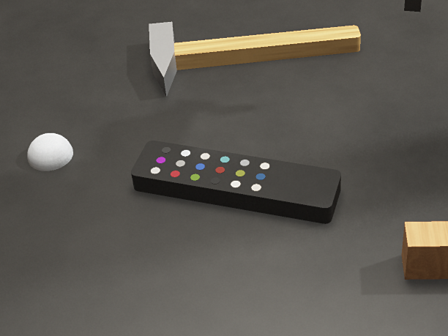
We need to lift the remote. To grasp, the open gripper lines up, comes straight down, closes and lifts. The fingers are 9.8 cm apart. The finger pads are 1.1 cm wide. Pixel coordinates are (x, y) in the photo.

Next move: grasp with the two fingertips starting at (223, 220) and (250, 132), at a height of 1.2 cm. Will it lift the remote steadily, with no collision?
Yes
